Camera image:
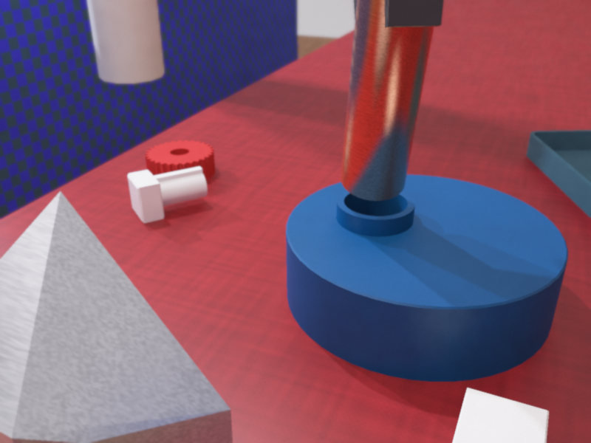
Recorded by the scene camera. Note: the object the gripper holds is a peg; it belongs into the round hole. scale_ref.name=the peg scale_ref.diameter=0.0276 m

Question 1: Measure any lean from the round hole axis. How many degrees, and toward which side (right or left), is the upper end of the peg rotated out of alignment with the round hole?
3° to the right
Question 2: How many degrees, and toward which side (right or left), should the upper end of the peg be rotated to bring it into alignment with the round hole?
3° to the left
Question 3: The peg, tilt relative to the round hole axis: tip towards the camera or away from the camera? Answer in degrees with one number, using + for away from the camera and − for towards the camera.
14
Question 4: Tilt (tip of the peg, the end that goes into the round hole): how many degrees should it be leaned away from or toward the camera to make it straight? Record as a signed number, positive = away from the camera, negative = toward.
-14°
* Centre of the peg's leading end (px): (372, 180)
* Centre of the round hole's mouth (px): (375, 201)
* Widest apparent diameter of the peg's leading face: 64 px
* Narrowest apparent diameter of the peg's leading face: 39 px
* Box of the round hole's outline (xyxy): [343, 188, 407, 216]
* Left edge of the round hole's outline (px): (343, 200)
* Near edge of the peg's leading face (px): (370, 200)
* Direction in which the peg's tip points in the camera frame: [-0.02, 0.74, 0.67]
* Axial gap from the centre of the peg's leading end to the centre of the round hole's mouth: 10.6 mm
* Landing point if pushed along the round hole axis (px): (371, 202)
